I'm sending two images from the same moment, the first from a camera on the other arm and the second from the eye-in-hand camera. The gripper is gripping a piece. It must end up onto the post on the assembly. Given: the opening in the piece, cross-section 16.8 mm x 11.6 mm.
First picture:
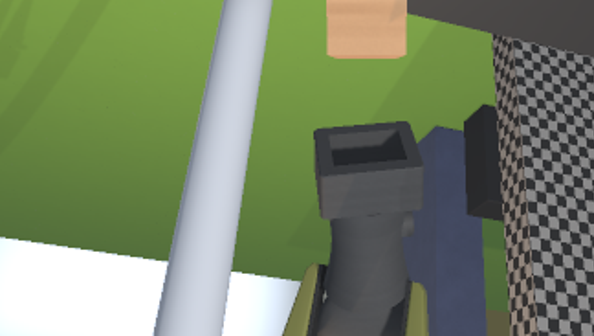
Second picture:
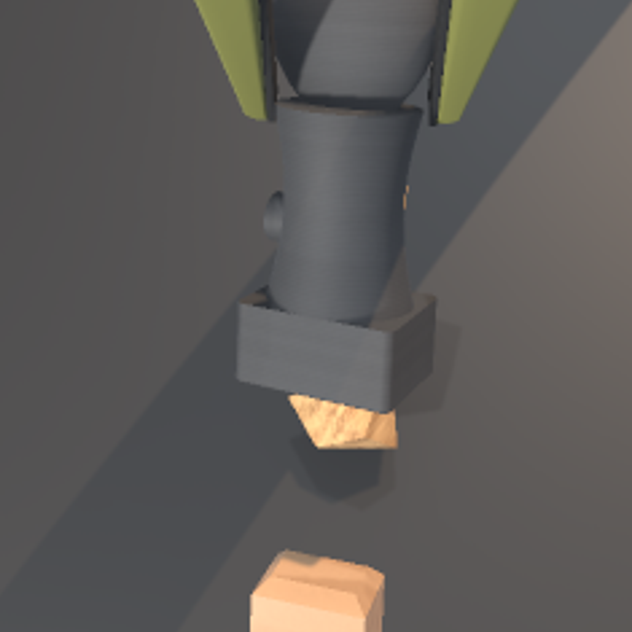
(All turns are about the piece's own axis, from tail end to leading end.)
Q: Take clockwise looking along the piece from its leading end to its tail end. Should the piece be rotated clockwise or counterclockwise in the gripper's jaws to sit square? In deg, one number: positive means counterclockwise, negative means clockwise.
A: -24
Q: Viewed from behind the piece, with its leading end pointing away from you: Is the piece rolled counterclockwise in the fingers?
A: No
